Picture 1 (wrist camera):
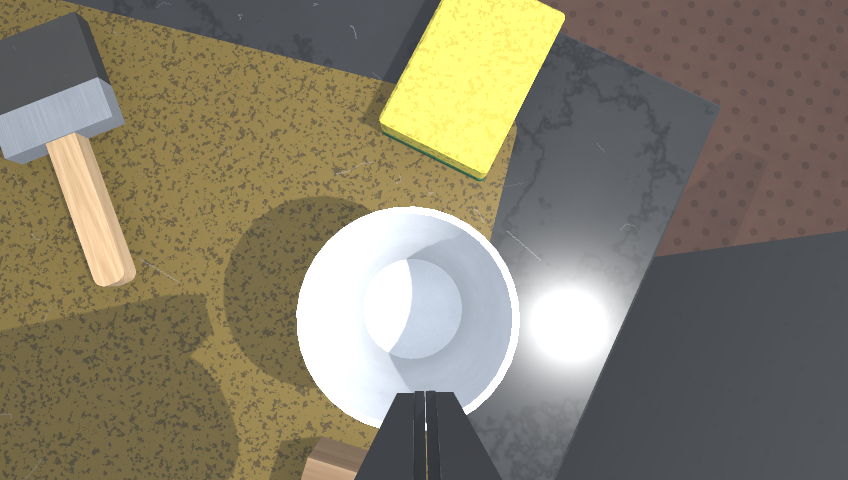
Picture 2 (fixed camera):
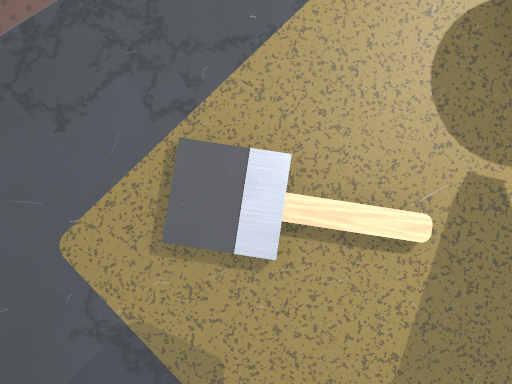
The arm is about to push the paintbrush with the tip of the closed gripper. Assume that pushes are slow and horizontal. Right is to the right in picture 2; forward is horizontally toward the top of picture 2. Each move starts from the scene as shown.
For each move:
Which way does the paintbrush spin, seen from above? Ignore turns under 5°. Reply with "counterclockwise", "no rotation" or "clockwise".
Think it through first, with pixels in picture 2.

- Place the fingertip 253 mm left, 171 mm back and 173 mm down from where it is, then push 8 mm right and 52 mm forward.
Center of mass: (268, 204)
Path: (216, 286) to (229, 202)
Looking along the push, its line passes 25 mm left of the center of mass.
Pushing on the left turns it clockwise.
Answer: clockwise

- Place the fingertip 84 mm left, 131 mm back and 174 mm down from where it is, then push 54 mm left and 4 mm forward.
Center of mass: (268, 204)
Path: (483, 222) to (397, 215)
The line of the push goes through the center of mass.
That leaves almost no lever to turn it.
Answer: no rotation

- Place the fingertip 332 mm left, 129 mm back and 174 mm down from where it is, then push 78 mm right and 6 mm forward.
Center of mass: (268, 204)
Path: (93, 218) to (216, 208)
The line of the push goes through the center of mass.
That leaves almost no lever to turn it.
Answer: no rotation

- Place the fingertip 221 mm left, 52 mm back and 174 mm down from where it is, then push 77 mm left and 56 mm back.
Center of mass: (268, 204)
Path: (268, 99) to (147, 185)
Looking along the push, its line passes 55 mm right of the center of mass.
Pushing on the right turns it counterclockwise.
Answer: counterclockwise

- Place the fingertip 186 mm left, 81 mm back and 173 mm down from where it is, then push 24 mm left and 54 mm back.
Center of mass: (268, 204)
Path: (322, 143) to (285, 227)
Looking along the push, its line passes 15 mm left of the center of mass.
Pushing on the left turns it clockwise.
Answer: clockwise

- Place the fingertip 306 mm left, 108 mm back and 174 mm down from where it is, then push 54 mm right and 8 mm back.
Center of mass: (268, 204)
Path: (133, 185) to (218, 198)
Looking along the push, its line passes 1 mm right of the center of mass.
That leaves almost no lever to turn it.
Answer: no rotation
